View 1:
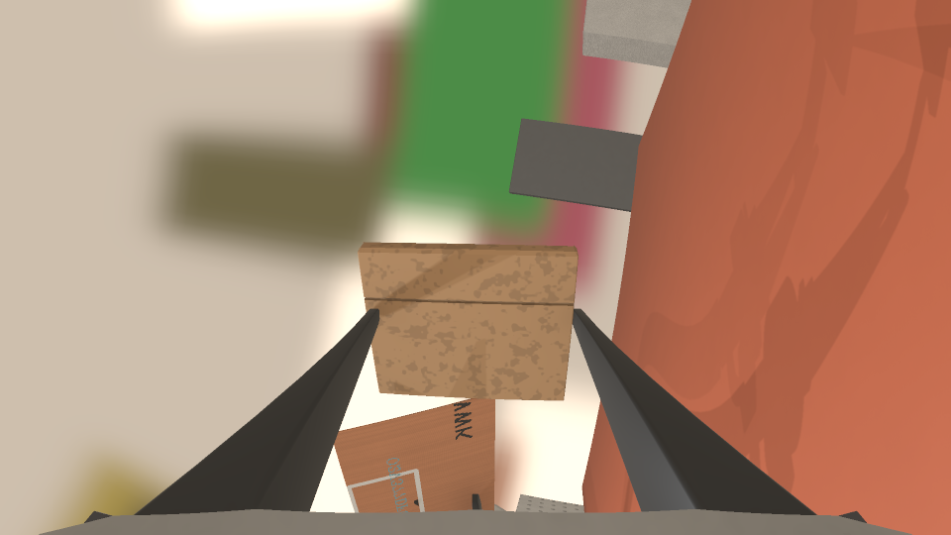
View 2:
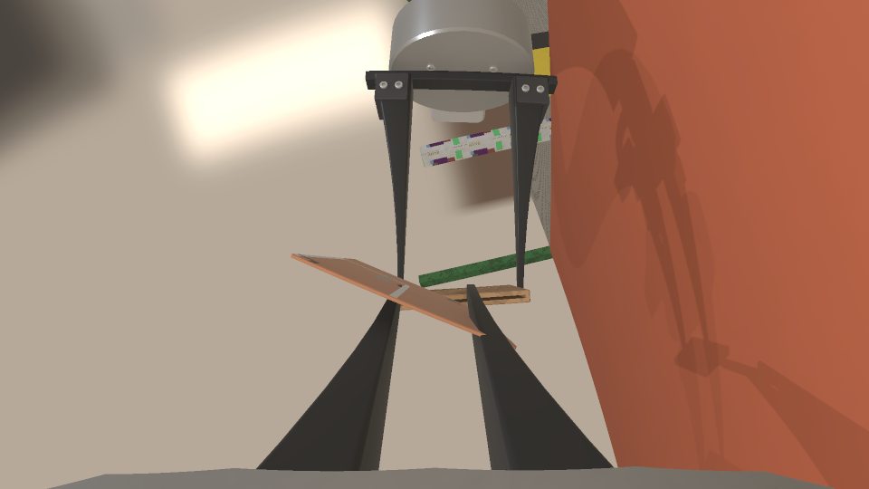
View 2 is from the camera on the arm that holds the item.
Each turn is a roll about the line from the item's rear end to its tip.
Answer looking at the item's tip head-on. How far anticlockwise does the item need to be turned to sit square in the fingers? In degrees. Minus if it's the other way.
-23
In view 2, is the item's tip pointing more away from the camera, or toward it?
away
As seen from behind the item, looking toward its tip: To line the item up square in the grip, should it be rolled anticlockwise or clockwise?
anticlockwise
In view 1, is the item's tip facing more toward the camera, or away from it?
toward
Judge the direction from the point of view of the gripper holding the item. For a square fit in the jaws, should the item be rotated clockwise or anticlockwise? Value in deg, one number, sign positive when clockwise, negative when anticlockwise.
-23
